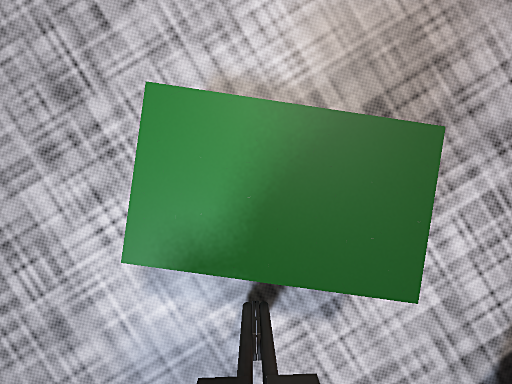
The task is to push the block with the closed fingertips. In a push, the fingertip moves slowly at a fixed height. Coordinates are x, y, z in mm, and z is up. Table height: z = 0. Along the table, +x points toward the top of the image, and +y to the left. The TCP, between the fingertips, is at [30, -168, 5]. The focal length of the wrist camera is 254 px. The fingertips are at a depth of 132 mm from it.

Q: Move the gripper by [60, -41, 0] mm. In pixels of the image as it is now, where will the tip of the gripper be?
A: [335, 195]

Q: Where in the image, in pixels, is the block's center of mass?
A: [276, 192]

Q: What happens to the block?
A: It slides, and turns counterclockwise by about 35° (seen from above).
